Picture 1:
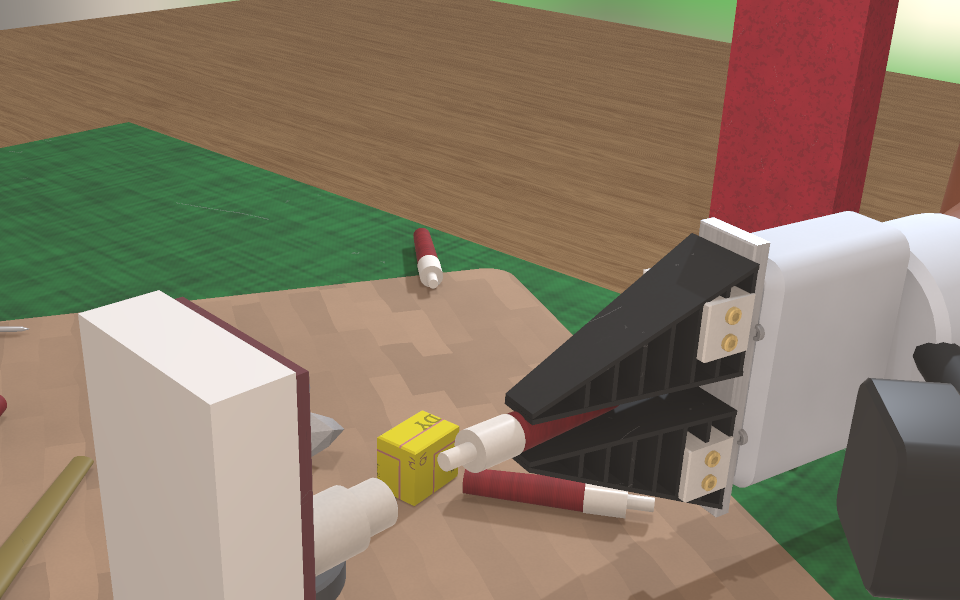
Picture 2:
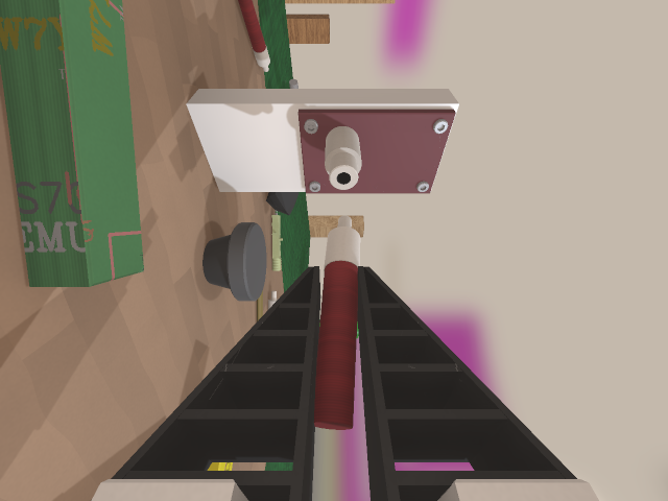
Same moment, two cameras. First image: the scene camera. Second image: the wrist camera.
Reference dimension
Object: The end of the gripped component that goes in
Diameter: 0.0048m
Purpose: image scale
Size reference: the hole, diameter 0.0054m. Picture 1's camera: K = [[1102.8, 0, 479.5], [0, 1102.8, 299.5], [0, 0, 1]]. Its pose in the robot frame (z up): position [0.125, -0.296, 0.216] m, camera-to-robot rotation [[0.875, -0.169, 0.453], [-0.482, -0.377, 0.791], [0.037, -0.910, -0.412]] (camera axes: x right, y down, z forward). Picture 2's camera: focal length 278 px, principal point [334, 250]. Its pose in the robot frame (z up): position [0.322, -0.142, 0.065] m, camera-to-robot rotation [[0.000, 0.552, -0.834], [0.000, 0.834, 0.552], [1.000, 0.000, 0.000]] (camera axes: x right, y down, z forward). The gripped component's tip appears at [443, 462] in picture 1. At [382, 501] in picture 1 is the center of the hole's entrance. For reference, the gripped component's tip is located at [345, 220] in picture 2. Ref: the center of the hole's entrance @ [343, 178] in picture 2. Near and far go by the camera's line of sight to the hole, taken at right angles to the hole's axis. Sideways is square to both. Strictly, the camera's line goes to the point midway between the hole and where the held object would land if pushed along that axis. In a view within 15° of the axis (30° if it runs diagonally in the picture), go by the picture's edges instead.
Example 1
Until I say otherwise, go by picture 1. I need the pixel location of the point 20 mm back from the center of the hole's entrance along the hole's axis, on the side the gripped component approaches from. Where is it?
[446, 469]

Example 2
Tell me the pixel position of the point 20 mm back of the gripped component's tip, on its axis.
[501, 438]

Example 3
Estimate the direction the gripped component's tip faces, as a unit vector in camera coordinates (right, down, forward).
[-0.71, 0.20, -0.68]

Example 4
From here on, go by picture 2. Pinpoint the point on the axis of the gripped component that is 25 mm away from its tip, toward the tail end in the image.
[341, 276]

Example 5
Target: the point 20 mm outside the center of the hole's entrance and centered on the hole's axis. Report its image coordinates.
[345, 211]

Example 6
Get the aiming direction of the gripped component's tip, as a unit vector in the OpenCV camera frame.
[0.07, -0.76, 0.65]

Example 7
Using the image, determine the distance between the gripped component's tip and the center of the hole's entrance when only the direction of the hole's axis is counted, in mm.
21.7 mm

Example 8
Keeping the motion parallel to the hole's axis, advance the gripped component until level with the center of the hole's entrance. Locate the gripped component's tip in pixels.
[343, 184]

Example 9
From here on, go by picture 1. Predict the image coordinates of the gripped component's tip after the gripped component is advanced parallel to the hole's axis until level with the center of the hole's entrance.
[374, 496]

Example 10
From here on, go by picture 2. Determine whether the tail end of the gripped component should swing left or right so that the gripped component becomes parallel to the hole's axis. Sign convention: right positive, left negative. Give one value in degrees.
+4

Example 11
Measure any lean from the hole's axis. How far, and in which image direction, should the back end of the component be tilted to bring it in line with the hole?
4° to the right

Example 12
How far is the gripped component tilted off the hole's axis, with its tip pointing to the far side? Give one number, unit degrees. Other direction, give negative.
0

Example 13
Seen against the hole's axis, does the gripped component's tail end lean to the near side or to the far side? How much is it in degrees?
0°

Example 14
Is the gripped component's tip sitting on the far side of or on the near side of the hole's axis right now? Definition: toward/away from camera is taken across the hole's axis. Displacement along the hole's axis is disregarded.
Far side

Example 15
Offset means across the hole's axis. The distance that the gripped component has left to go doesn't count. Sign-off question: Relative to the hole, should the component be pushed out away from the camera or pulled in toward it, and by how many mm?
In toward the camera, 2.7 mm
